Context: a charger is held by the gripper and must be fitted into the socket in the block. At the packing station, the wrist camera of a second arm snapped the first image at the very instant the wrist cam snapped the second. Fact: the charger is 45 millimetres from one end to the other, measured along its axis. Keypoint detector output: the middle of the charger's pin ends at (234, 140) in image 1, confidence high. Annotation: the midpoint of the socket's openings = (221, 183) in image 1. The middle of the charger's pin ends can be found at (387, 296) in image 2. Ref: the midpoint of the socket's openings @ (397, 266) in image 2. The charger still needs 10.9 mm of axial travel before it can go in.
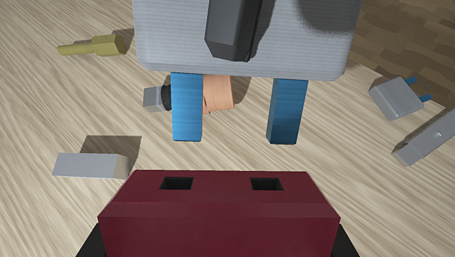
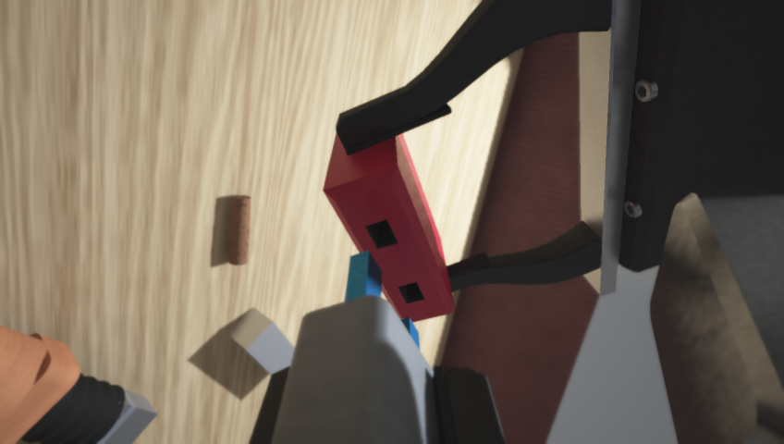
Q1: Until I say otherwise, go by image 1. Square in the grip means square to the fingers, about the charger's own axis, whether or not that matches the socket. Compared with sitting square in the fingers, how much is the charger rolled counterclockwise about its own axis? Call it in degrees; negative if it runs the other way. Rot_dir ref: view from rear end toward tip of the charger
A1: 24
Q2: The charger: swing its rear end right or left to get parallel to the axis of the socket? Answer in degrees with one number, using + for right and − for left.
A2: -2
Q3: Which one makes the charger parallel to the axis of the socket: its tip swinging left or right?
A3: right
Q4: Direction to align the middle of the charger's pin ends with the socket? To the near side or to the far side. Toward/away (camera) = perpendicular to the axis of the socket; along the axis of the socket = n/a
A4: near side
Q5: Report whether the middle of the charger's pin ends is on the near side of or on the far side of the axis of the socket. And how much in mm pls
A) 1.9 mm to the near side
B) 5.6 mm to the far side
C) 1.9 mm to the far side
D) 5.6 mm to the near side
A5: C
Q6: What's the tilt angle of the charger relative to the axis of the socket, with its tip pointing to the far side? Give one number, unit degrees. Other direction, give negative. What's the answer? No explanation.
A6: 0
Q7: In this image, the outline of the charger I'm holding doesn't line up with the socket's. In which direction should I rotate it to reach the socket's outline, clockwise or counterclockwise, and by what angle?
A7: Clockwise, 3°.
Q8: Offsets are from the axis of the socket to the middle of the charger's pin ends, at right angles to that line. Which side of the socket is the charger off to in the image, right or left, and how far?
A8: Right, 2.8 mm
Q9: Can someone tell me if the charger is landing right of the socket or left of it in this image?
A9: It's landing right of it.
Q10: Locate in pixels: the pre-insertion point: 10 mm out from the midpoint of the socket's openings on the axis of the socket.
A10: (222, 146)
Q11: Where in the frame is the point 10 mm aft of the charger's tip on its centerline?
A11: (238, 99)
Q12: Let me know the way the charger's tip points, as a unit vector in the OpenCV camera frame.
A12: [-0.06, 0.94, 0.34]
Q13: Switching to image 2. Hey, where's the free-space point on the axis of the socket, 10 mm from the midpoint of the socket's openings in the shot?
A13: (399, 298)
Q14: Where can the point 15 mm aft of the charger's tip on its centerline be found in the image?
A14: (387, 360)
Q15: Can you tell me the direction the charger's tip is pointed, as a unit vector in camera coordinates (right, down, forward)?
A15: [-0.01, -0.60, 0.80]
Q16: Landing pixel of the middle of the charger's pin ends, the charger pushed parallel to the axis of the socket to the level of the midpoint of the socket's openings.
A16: (387, 260)
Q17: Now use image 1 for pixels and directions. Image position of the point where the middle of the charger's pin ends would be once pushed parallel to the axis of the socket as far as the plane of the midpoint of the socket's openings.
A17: (233, 179)
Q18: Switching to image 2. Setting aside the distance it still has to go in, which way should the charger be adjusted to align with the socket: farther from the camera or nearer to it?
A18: Farther
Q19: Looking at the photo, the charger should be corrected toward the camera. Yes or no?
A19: No
